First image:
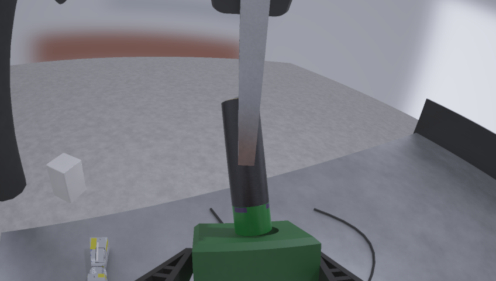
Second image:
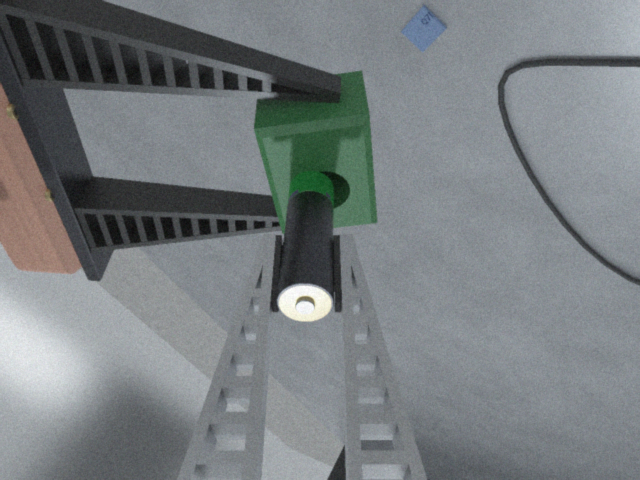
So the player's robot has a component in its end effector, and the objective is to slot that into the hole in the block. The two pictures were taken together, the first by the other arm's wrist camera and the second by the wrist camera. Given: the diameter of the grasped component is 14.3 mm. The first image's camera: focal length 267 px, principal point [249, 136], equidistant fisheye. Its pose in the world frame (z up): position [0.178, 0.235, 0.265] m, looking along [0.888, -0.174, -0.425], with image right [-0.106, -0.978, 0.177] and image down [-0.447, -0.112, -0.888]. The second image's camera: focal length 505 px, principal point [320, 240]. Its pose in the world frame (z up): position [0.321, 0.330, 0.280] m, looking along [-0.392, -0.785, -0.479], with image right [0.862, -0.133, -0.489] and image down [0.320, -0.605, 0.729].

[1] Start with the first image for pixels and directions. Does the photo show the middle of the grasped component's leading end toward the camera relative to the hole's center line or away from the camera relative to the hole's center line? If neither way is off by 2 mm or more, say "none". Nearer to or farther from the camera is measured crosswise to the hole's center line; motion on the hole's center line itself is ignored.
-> toward

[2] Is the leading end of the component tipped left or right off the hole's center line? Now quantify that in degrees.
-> right, 6°

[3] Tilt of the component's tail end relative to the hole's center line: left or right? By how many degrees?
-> left, 6°
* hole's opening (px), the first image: [257, 230]
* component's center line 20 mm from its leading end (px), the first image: [248, 180]
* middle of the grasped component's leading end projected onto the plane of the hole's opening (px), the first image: [253, 233]
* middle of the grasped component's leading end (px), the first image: [253, 230]
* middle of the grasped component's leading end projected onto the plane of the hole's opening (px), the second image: [311, 187]
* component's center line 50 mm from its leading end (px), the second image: [305, 304]

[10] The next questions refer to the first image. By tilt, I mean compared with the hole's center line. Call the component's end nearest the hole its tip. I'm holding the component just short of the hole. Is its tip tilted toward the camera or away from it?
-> Away from the camera.

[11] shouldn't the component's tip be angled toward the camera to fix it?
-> yes
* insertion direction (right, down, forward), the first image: [0.00, 1.00, -0.09]
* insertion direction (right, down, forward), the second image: [-0.03, -0.73, 0.69]
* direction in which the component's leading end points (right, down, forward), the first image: [0.10, 0.99, -0.04]
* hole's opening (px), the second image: [324, 191]
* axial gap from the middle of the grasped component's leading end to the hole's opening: 1 mm
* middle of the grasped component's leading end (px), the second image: [311, 188]
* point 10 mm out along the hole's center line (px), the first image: [258, 206]

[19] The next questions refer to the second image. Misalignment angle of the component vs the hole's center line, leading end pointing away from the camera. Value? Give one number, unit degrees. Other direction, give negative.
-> 6
